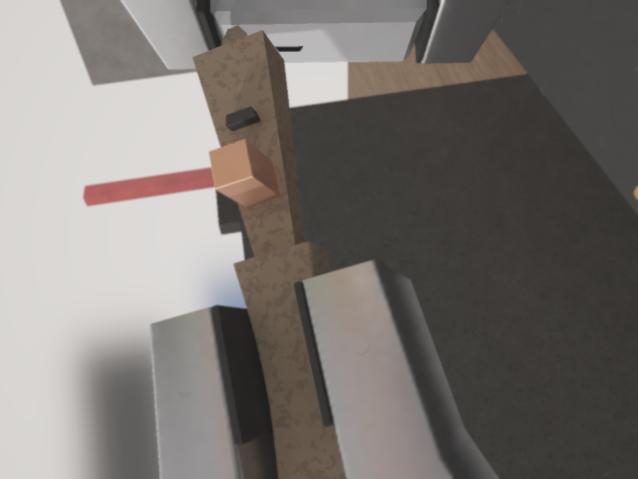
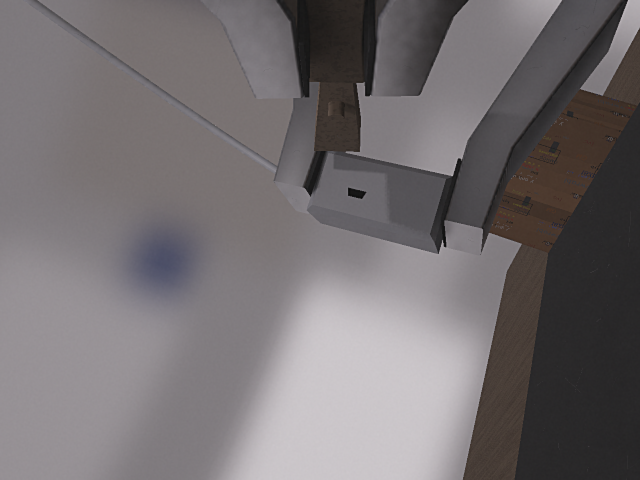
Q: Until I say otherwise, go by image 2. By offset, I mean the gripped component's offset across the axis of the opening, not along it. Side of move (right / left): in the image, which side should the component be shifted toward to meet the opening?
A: Right
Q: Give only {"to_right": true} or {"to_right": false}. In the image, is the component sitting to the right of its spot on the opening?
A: {"to_right": false}
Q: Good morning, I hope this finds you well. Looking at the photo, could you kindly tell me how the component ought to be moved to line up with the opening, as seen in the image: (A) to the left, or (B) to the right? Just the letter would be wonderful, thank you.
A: B
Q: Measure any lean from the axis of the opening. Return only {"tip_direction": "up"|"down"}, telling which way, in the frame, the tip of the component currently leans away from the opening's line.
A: {"tip_direction": "down"}
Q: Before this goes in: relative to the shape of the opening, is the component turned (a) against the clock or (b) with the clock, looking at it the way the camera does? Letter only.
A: a
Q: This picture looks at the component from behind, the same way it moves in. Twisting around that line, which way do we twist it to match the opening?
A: Clockwise.
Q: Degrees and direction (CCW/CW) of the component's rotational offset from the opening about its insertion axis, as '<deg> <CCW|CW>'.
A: 16 CCW
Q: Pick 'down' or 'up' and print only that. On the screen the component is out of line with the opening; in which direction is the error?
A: up
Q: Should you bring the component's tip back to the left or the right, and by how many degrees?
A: The right, 13°
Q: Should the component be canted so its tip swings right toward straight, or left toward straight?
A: Right
